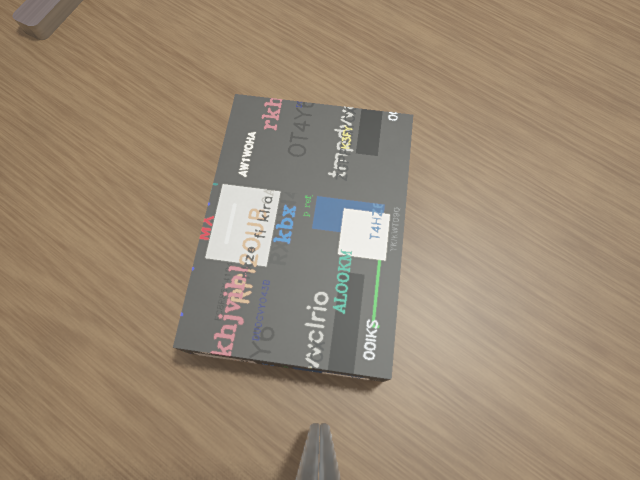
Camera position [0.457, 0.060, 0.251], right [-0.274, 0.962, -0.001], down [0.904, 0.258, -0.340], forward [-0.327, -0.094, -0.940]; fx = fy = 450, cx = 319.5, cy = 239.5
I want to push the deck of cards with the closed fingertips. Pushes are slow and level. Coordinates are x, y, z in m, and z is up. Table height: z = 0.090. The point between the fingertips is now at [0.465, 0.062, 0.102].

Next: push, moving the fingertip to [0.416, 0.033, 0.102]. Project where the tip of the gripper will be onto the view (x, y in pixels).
[279, 259]

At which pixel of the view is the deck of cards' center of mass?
[305, 230]

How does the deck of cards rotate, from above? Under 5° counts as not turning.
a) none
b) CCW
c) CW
c

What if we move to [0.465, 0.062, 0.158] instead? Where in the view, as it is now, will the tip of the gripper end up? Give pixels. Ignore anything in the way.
[319, 445]

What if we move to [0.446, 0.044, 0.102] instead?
[283, 352]

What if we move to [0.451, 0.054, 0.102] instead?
[308, 378]
